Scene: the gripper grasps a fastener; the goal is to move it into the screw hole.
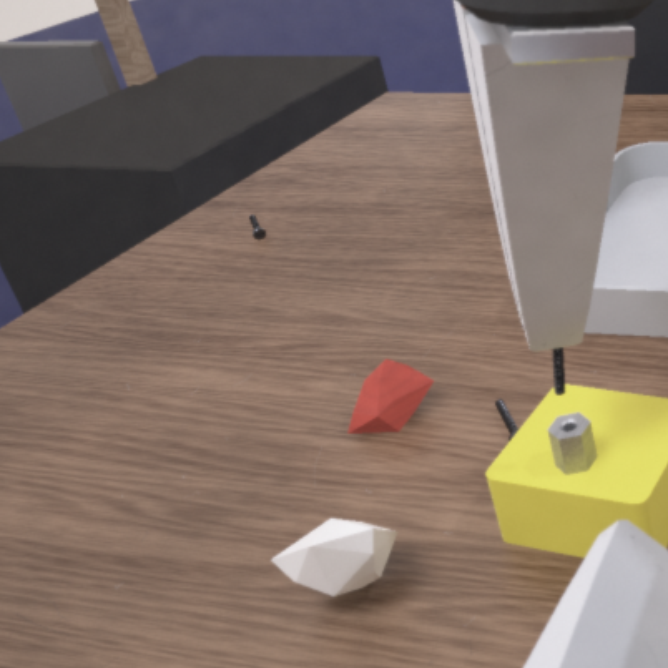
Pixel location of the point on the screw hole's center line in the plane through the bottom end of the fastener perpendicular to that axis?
(562,391)
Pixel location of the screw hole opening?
(569,425)
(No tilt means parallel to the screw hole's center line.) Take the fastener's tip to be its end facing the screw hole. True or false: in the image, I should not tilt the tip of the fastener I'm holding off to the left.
True
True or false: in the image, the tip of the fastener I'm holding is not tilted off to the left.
False
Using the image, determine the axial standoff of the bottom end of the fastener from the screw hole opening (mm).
11.4
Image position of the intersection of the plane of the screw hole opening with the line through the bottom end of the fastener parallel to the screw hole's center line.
(567,426)
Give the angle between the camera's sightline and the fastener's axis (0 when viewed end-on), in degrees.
55.5
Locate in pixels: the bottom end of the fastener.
(560,392)
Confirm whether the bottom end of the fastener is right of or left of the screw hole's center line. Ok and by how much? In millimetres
0.6 mm left
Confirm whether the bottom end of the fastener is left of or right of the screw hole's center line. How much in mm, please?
0.6 mm left
